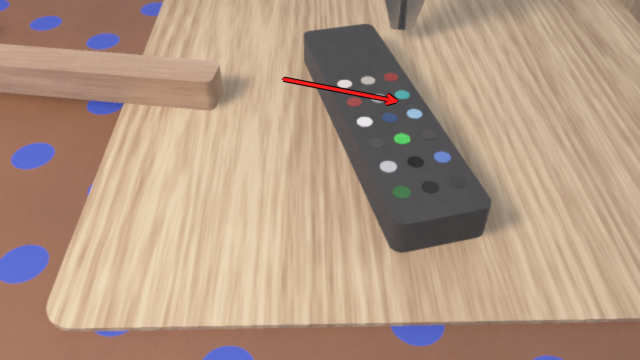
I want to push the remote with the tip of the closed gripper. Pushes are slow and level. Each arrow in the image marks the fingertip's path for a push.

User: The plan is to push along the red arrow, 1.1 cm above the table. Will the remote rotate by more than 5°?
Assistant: Yes
